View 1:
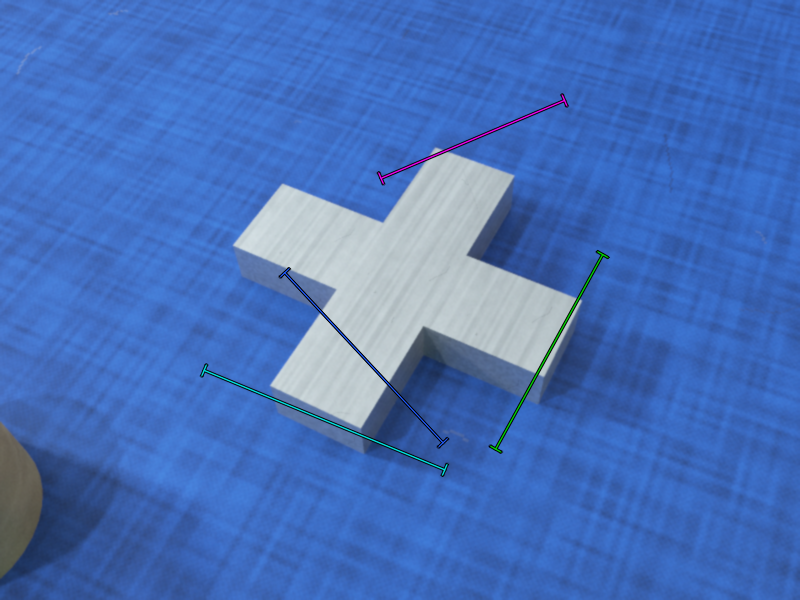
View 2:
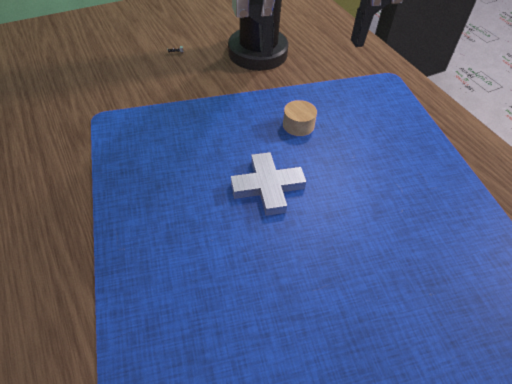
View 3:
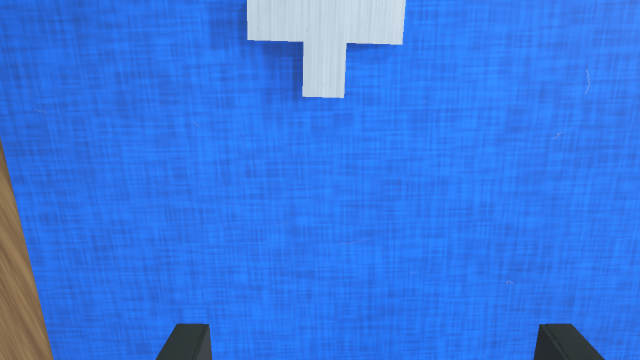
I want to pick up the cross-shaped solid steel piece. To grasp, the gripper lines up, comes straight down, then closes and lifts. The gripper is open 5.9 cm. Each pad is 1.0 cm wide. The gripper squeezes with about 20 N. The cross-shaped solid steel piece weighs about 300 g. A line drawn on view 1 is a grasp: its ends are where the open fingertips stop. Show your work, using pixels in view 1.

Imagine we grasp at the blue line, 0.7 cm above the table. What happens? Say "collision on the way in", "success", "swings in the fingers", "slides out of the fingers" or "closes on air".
Open fingertips: [284, 272] and [443, 442]
Way in: a finger hits the cross-shaped solid steel piece at [297, 249].
Answer: collision on the way in
